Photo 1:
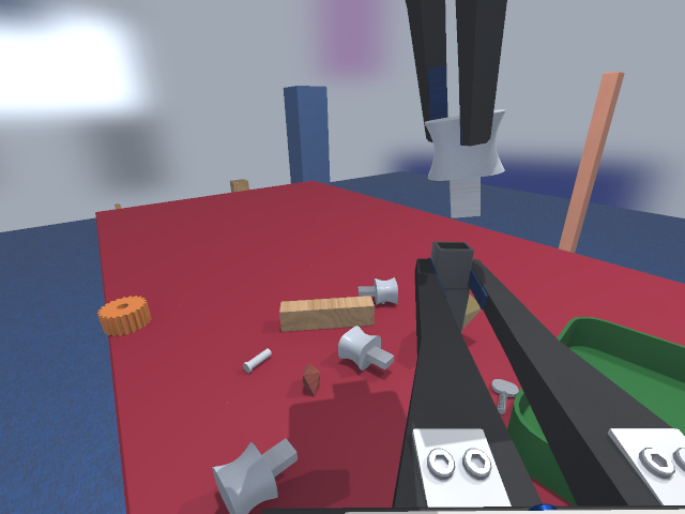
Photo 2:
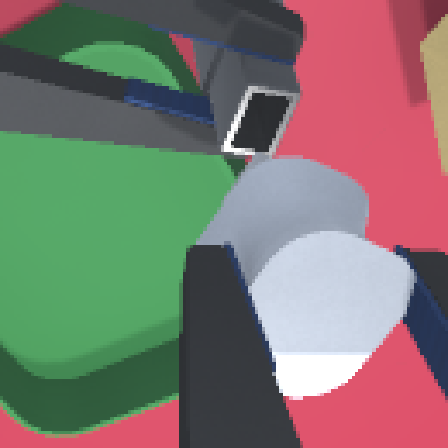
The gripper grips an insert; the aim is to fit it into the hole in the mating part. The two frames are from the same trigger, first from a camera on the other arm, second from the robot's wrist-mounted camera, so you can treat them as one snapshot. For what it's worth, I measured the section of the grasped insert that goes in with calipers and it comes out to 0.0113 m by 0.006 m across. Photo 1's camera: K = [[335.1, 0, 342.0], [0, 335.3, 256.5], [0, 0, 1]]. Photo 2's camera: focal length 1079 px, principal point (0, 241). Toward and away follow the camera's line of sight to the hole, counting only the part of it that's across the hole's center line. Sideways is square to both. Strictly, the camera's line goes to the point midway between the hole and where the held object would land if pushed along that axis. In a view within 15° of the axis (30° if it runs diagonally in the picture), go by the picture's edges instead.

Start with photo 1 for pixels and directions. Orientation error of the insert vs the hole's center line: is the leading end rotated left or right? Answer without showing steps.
right
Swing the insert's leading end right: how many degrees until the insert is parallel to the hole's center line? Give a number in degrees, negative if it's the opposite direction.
-10.1
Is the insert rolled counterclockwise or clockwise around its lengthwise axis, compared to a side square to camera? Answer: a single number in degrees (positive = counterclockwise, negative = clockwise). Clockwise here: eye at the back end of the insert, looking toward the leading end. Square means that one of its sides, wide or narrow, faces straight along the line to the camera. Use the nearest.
3.8
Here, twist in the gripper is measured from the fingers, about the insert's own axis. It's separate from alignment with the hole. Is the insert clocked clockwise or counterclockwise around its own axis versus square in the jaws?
clockwise
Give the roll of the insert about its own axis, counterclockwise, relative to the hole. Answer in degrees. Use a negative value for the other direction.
-15.4
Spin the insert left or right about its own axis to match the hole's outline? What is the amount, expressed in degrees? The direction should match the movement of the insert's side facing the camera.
15.4° right
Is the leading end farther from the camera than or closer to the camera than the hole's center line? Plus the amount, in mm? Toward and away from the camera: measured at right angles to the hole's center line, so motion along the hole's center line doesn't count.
1.9 mm closer
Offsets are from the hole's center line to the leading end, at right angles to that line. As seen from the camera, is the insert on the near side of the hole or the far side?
near
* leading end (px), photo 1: (465, 214)
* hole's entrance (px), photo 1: (453, 245)
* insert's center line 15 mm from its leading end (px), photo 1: (464, 178)
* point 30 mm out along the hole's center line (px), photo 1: (464, 176)
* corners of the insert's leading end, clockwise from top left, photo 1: (451, 214), (478, 211), (480, 215), (452, 218)
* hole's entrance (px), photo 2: (260, 123)
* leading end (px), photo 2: (253, 182)
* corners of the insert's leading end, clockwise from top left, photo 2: (256, 150), (285, 163), (250, 212), (222, 200)
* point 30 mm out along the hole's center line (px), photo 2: (287, 237)
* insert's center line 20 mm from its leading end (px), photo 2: (282, 247)
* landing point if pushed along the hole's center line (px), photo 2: (241, 129)
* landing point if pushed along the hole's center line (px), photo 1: (459, 248)
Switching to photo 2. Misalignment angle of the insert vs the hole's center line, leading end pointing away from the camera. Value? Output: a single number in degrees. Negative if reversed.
8.4
